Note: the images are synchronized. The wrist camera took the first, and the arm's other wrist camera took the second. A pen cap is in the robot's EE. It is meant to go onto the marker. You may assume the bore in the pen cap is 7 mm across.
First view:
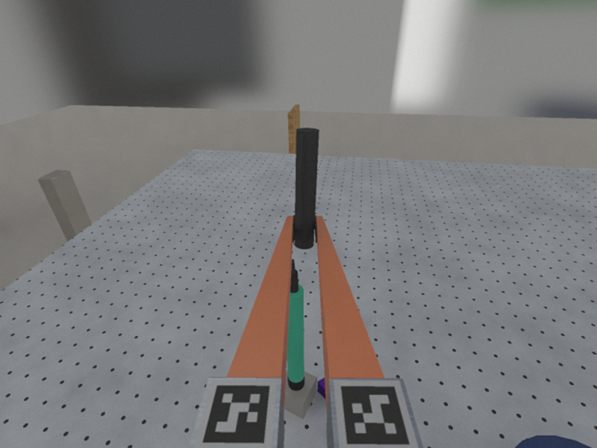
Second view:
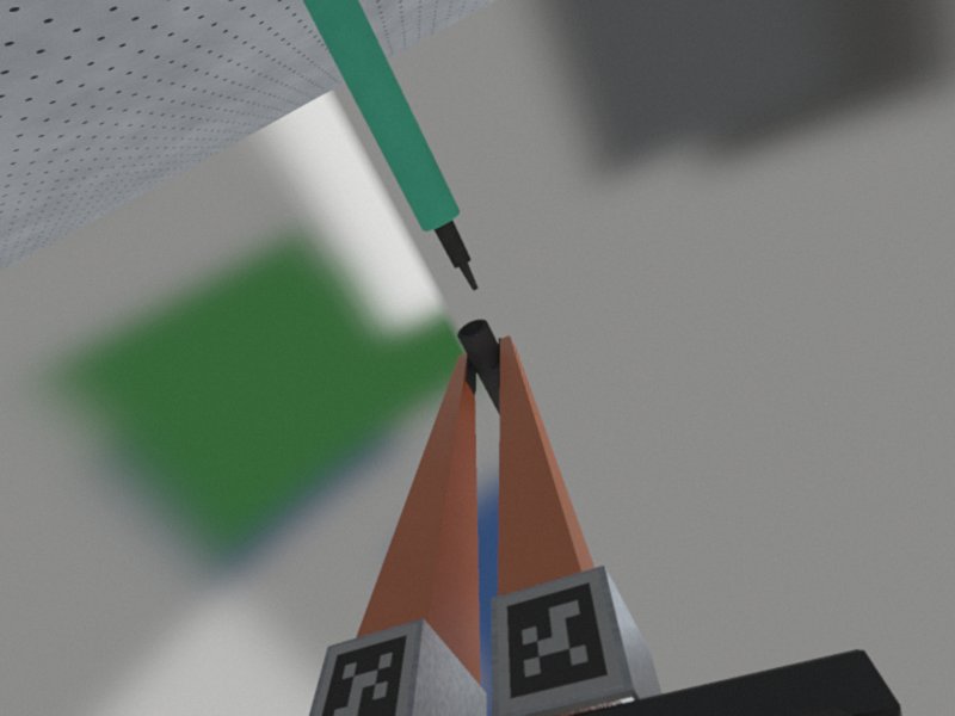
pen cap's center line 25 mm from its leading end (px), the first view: (305, 199)
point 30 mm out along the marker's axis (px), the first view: (291, 211)
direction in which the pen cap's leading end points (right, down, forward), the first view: [-0.02, 0.90, 0.44]
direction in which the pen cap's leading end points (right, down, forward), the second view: [-0.40, -0.77, -0.49]
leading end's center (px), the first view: (304, 244)
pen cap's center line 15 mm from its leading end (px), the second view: (491, 366)
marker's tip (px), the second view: (475, 289)
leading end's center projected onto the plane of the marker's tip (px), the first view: (304, 260)
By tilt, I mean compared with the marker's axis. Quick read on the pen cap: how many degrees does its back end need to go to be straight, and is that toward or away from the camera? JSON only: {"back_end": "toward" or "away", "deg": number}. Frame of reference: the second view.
{"back_end": "toward", "deg": 6.2}
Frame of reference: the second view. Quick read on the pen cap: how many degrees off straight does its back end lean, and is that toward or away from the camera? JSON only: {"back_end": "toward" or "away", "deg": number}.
{"back_end": "away", "deg": 6.2}
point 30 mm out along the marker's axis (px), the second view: (517, 371)
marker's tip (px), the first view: (292, 260)
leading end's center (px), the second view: (472, 328)
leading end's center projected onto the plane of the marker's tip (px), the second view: (456, 298)
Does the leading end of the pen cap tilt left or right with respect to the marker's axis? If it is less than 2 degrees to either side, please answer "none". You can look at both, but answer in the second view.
none
